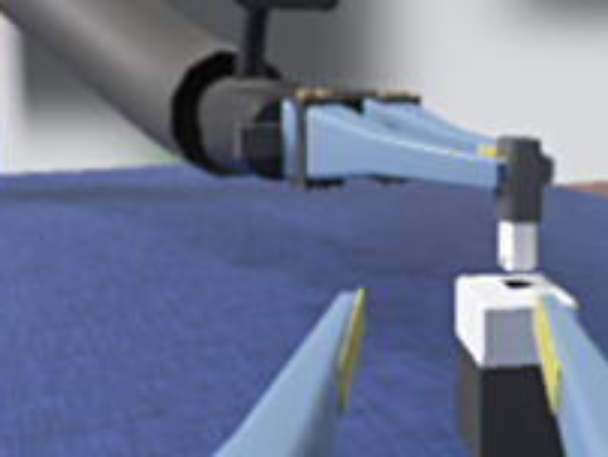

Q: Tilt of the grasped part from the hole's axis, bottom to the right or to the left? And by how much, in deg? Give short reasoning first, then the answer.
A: Bottom at (515, 266)
30 mm back along its center line: (518, 170)
If it were straight, that would be at (518, 170)
The difference has a component of 0.2 px to the right
At about 3.3 px/mm, that's 0.2 / 3.3 = 0.1 mm
Its upper end leans asin(0.1 / 30) = 0° that way
So: 0 deg
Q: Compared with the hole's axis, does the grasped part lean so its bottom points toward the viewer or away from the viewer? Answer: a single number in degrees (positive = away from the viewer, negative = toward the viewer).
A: 0
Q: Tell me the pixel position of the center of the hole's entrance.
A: (515, 284)
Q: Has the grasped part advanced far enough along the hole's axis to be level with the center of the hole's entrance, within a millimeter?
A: No
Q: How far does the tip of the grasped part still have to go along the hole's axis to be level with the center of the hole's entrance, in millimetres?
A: 5.6 mm
